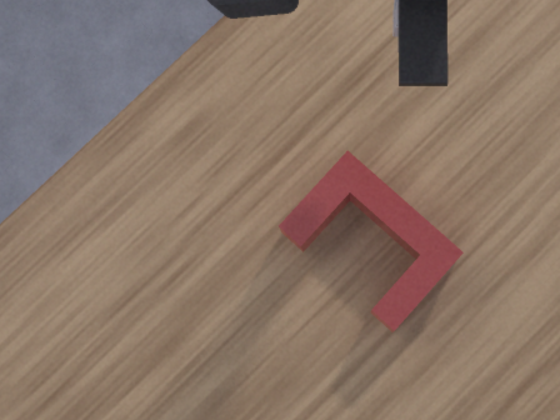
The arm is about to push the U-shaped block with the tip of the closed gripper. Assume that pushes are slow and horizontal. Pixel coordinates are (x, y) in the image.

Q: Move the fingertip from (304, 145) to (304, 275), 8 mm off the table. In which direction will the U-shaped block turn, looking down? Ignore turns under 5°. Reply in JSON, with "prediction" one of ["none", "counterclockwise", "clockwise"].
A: {"prediction": "counterclockwise"}
